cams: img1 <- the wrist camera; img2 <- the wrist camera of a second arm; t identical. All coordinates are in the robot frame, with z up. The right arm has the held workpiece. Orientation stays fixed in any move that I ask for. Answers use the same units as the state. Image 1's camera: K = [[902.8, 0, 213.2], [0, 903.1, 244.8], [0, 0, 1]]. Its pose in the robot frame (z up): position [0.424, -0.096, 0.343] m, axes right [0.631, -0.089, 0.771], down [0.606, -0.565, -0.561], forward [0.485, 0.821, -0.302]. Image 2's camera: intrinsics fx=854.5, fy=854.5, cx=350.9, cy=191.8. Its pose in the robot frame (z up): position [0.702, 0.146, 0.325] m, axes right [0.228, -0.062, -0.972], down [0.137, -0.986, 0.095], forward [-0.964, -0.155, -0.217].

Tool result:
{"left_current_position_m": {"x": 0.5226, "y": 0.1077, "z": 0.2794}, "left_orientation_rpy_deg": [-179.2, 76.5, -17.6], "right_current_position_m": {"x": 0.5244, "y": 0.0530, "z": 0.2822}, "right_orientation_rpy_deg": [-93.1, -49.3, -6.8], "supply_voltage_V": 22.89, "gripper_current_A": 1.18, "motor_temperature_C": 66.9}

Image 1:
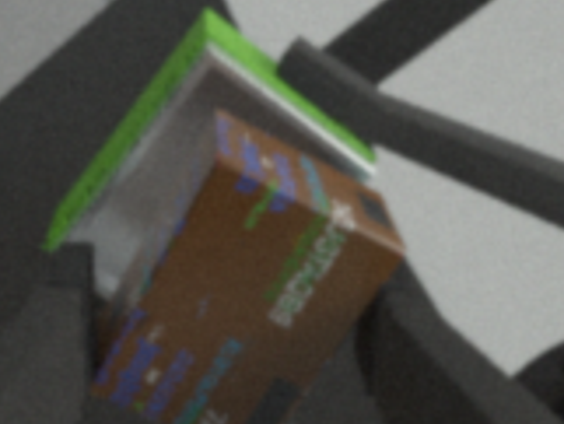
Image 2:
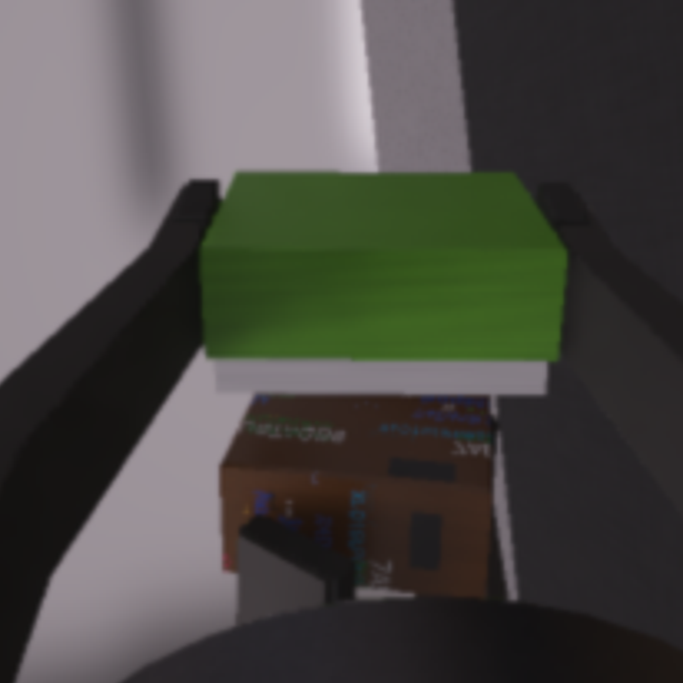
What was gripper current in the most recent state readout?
1.18 A
